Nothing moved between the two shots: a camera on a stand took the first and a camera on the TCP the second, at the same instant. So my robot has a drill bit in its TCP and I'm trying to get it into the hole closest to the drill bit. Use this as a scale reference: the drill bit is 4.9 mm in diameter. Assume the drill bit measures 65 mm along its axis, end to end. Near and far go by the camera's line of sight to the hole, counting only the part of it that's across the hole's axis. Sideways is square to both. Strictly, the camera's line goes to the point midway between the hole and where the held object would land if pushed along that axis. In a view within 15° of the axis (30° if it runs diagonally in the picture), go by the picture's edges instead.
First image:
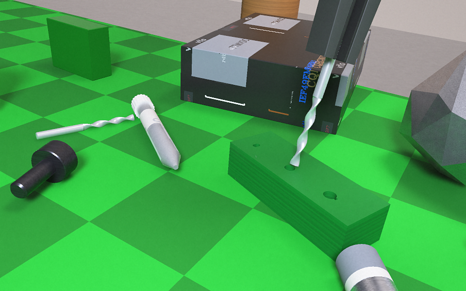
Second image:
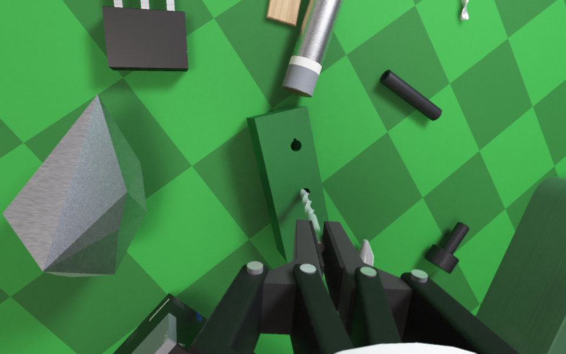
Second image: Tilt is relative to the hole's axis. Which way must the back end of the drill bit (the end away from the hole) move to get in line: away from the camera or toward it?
Away from the camera

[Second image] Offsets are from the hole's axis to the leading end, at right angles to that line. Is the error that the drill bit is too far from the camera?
No

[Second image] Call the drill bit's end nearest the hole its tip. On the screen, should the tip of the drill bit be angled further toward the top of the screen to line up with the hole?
No

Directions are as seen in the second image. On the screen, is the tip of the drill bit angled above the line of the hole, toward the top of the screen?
Yes
